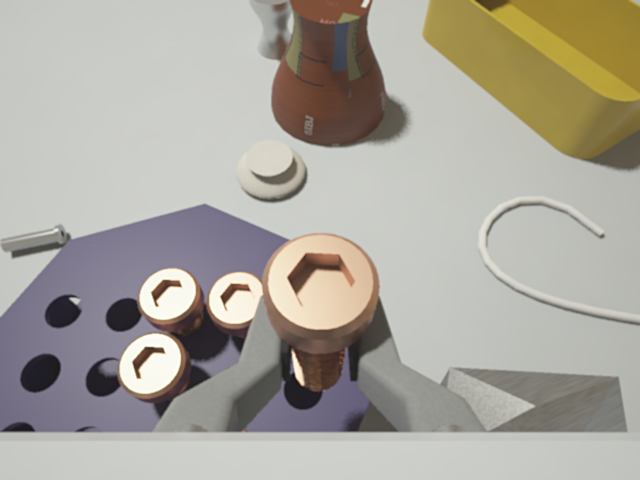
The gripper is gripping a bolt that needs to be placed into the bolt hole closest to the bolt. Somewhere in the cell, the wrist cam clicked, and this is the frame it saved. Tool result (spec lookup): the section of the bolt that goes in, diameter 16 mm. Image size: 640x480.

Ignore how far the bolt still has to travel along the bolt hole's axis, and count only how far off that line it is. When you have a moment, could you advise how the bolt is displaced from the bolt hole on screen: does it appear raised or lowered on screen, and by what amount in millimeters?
Lowered, 2.7 mm
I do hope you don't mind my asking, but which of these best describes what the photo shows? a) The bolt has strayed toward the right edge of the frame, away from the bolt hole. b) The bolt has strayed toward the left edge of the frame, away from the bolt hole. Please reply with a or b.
a
